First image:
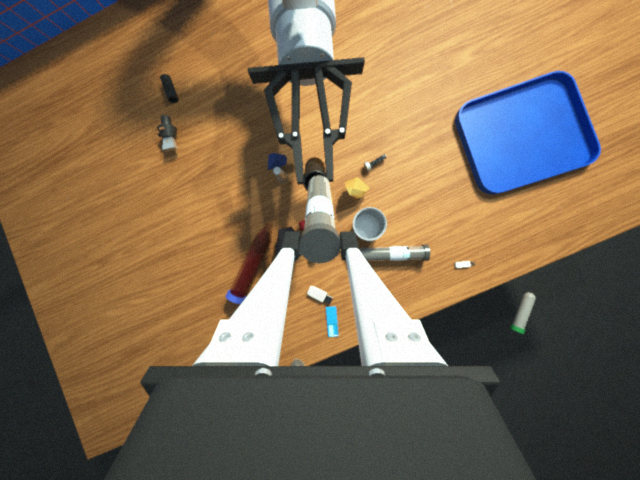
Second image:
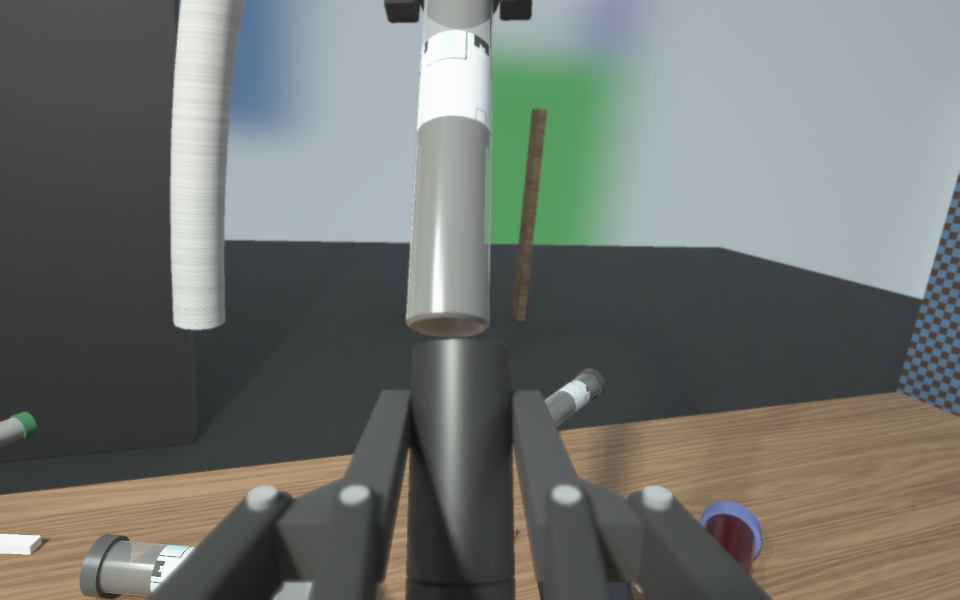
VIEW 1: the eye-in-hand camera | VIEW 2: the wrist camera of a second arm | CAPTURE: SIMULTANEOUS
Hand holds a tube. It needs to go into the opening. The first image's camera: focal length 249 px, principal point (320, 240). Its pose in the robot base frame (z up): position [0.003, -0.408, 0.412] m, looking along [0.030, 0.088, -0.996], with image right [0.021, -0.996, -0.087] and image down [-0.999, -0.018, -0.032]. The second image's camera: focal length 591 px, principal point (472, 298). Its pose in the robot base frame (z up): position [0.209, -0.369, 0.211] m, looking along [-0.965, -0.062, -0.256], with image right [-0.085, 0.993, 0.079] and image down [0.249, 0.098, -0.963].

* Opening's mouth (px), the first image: (315, 182)
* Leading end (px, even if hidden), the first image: (319, 185)
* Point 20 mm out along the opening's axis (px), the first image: (315, 188)
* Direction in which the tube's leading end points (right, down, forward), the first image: [-0.01, -0.52, 0.86]
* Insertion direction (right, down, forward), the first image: [-0.03, -0.49, 0.87]
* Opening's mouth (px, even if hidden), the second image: (461, 348)
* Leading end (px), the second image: (447, 327)
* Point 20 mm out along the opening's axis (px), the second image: (462, 273)
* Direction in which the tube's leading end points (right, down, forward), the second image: [-0.02, 0.95, -0.31]
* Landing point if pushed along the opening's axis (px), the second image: (447, 349)
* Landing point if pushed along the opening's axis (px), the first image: (318, 184)

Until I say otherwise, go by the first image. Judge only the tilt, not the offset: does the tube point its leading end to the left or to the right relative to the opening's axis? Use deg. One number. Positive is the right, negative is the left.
1

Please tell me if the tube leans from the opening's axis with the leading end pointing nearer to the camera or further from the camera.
Nearer

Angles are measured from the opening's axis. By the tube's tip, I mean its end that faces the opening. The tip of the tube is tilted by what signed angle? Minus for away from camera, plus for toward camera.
+2°
